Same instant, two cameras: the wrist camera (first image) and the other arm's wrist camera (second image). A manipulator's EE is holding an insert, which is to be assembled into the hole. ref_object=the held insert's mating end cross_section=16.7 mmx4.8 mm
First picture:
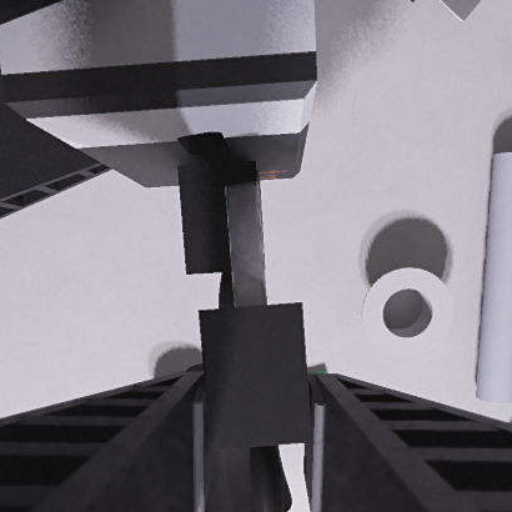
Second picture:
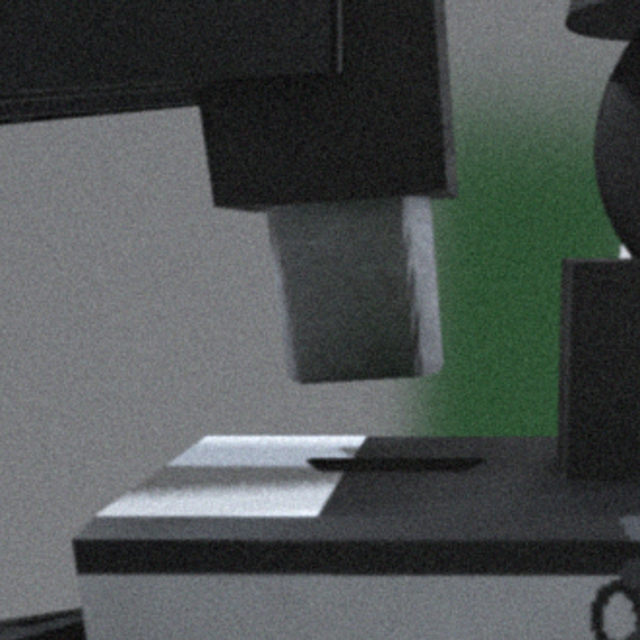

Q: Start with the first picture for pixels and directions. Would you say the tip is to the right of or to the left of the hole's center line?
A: Right
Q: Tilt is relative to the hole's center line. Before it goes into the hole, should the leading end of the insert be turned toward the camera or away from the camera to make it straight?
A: toward
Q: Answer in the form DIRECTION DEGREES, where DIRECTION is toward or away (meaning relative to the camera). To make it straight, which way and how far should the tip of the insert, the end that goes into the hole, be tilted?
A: toward 4
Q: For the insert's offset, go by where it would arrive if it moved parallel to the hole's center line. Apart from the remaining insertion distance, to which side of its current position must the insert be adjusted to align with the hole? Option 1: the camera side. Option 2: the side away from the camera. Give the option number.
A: 2
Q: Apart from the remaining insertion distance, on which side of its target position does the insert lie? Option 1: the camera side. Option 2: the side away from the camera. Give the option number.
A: 1
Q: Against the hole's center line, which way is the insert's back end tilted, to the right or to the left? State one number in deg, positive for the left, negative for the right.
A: -1
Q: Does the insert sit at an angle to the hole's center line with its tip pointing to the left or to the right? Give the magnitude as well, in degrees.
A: Left, 1 degree
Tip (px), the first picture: [242, 192]
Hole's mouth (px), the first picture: [205, 145]
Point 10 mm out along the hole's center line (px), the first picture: [209, 211]
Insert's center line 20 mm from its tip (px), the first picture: [253, 324]
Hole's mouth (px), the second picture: [394, 464]
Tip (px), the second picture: [362, 378]
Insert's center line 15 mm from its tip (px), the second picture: [346, 225]
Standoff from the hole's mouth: 7.9 mm
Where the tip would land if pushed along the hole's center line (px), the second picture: [365, 452]
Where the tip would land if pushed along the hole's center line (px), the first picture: [239, 138]
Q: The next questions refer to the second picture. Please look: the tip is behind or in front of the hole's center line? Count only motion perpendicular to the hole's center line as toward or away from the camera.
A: Behind
